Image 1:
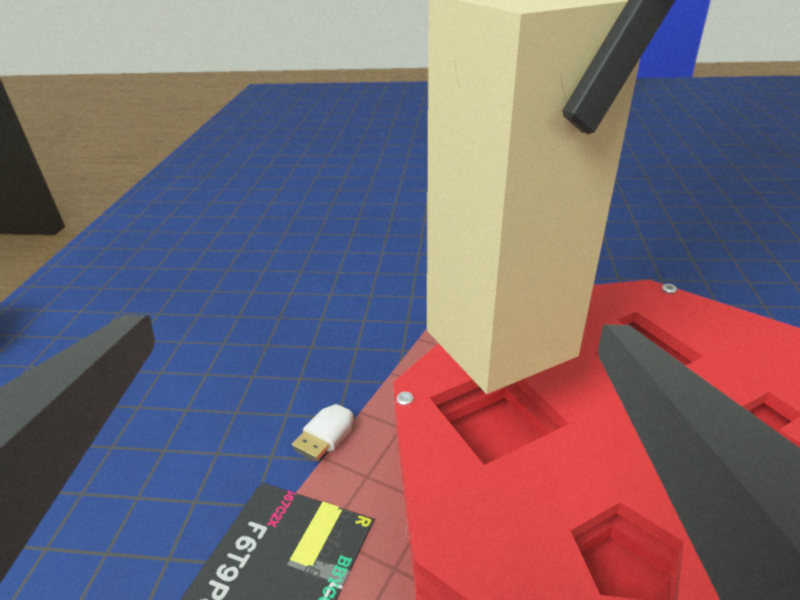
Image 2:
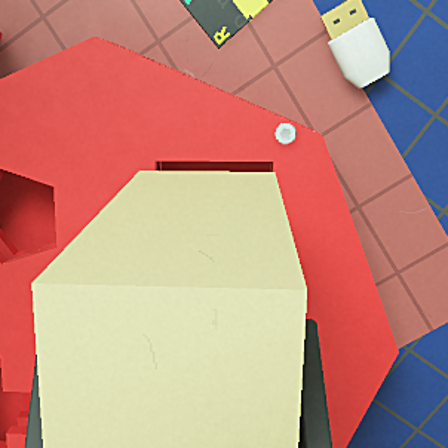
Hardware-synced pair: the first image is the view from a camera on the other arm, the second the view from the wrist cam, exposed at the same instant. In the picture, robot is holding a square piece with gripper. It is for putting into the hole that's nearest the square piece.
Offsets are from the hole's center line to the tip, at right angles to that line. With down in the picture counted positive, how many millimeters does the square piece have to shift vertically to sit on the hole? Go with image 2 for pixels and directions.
1 mm

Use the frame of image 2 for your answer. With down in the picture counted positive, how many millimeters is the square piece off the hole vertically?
-1 mm

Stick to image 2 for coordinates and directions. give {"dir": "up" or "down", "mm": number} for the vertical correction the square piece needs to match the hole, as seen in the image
{"dir": "down", "mm": 1}

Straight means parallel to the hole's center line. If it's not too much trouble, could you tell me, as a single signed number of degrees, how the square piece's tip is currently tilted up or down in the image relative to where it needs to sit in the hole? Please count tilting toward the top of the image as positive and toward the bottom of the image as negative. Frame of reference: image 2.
+2°

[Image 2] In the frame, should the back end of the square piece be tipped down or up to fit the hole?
up

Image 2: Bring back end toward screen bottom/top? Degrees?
Toward screen top, 2°
